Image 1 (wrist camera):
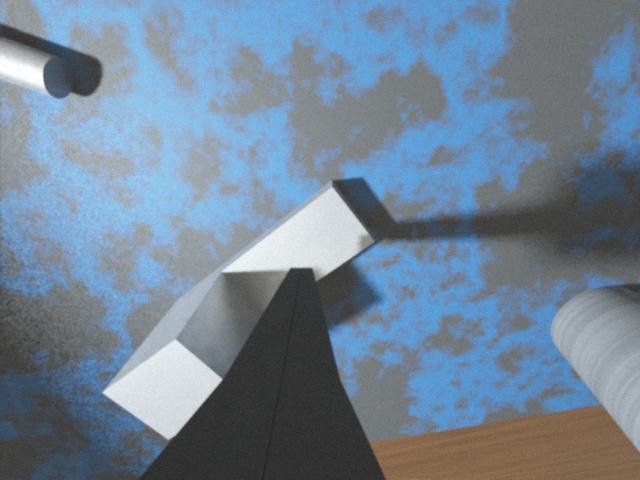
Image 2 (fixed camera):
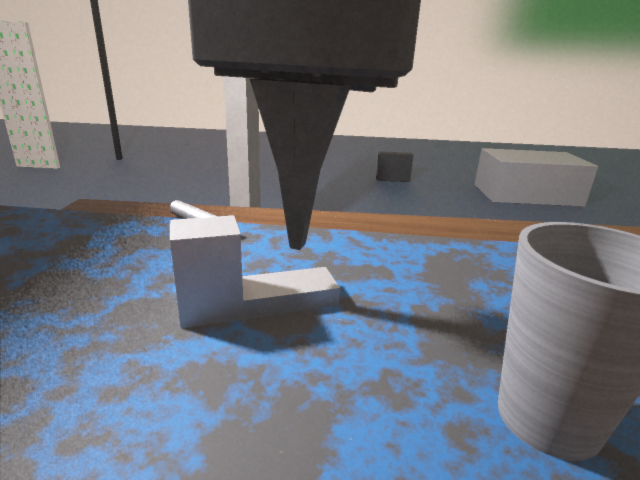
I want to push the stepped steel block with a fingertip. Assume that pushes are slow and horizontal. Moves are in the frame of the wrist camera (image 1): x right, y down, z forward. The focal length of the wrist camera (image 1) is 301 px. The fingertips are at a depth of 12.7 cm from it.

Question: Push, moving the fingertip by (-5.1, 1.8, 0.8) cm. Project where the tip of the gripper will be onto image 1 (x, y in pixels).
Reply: (189, 314)

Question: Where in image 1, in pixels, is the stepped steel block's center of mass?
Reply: (230, 311)

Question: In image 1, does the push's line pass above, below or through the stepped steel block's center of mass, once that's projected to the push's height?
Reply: Above it

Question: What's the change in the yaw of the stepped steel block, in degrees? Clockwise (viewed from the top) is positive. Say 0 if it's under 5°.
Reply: -16
